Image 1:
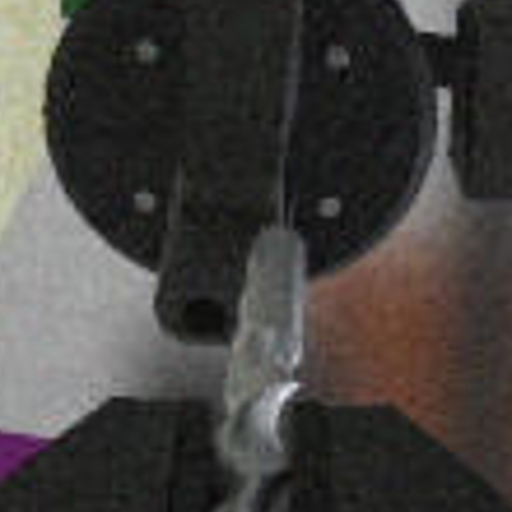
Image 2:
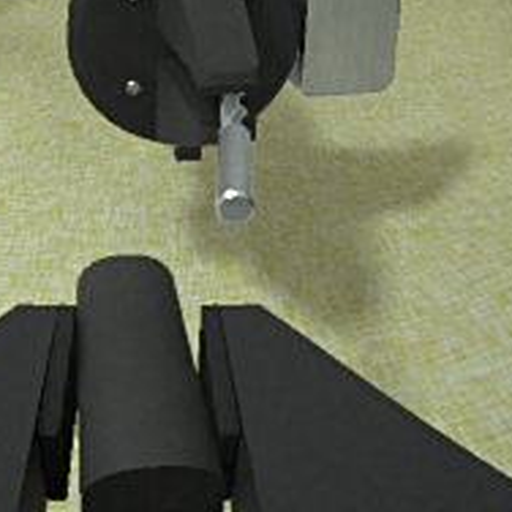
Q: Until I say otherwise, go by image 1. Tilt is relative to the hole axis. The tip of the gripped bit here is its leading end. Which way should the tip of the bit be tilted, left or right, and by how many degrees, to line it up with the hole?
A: Left, 3 degrees

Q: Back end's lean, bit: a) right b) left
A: b

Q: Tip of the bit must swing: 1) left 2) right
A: 1

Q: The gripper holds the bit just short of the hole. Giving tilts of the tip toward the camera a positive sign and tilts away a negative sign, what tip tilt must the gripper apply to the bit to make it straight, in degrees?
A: +12°

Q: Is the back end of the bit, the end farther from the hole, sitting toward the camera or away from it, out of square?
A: Toward the camera

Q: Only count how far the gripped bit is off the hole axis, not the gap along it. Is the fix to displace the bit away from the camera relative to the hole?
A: Yes

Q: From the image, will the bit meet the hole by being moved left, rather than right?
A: Yes
